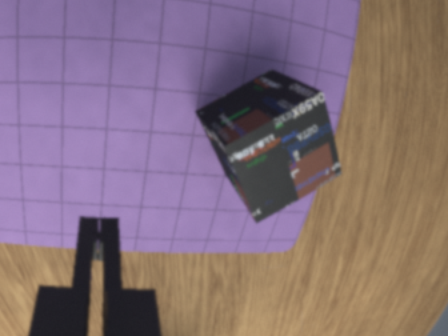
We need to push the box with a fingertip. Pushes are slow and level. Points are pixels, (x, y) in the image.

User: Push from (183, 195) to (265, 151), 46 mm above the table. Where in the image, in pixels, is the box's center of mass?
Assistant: (267, 140)

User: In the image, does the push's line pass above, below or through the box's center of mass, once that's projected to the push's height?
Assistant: Through it

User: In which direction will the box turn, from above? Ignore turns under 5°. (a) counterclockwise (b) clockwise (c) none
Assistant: c
